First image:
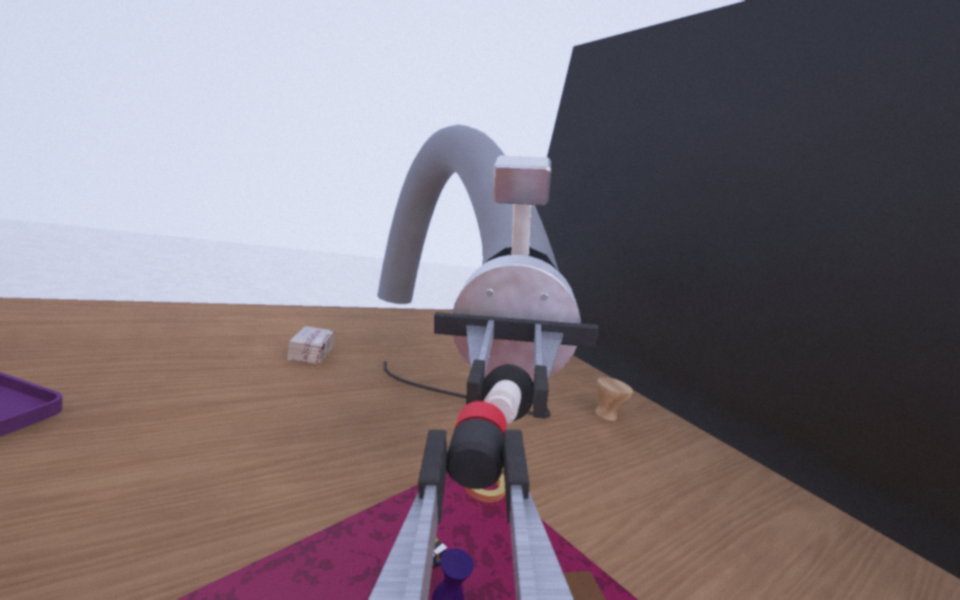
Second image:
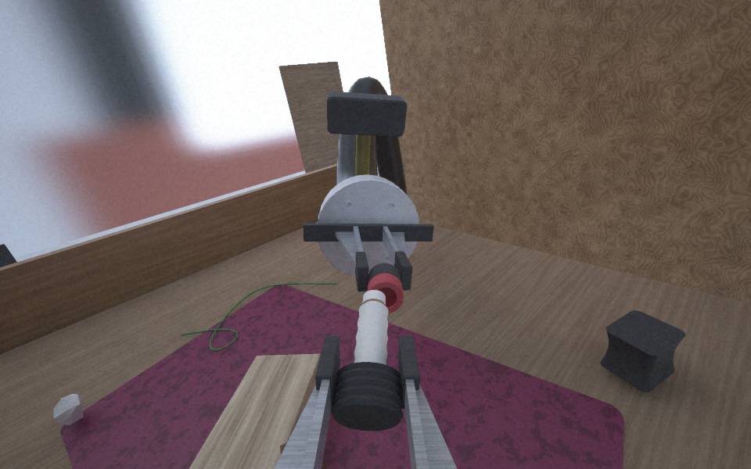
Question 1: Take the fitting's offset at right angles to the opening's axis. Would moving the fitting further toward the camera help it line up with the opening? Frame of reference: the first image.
No

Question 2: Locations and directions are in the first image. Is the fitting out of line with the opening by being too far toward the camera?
Yes

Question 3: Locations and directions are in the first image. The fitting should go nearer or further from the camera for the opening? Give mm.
Further, 3 mm.

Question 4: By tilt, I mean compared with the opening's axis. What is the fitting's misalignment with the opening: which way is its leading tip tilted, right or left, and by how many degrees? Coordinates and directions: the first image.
Left, 5 degrees

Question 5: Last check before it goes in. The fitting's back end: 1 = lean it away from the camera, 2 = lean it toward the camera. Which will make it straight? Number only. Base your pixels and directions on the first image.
2

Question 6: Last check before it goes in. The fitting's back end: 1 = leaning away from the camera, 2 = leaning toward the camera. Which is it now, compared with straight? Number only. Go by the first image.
1

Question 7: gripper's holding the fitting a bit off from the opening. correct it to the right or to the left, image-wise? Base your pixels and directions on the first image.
to the left

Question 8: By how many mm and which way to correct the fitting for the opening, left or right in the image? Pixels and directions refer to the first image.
5 mm left

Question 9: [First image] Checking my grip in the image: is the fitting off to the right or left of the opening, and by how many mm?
Right, 5 mm
